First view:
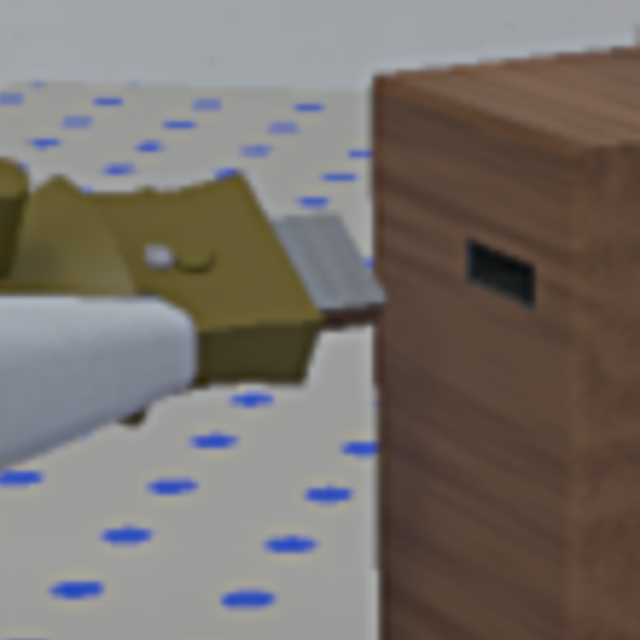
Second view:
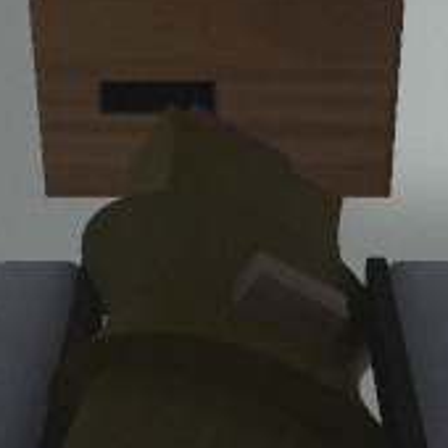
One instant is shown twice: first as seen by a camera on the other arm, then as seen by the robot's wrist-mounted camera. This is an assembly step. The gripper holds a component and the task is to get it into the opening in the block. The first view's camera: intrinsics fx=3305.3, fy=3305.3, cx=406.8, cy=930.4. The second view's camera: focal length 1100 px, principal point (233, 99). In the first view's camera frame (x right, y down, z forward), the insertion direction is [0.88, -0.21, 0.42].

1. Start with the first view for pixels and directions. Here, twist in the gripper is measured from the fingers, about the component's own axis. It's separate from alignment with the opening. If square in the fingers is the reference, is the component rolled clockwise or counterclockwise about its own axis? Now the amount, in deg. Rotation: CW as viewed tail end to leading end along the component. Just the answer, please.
clockwise, 32 degrees

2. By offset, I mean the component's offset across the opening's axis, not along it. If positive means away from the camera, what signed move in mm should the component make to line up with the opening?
-6.7 mm

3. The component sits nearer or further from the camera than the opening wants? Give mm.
Further, 6.7 mm.

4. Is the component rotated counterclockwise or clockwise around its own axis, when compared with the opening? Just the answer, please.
clockwise

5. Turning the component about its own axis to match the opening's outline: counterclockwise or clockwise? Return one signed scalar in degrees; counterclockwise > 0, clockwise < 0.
+32
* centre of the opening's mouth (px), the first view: (500, 273)
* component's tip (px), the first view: (358, 267)
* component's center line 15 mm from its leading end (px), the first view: (176, 290)
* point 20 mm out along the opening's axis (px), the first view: (257, 307)
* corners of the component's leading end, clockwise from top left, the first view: (338, 213), (387, 299), (379, 322), (331, 236)
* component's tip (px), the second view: (235, 140)
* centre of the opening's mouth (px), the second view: (158, 97)
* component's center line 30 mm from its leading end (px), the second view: (235, 382)
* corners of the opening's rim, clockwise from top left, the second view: (101, 83), (213, 83), (213, 111), (103, 111)
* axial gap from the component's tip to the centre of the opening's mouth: 8.2 mm
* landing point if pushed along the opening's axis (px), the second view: (235, 97)
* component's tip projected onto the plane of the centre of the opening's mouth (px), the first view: (455, 254)
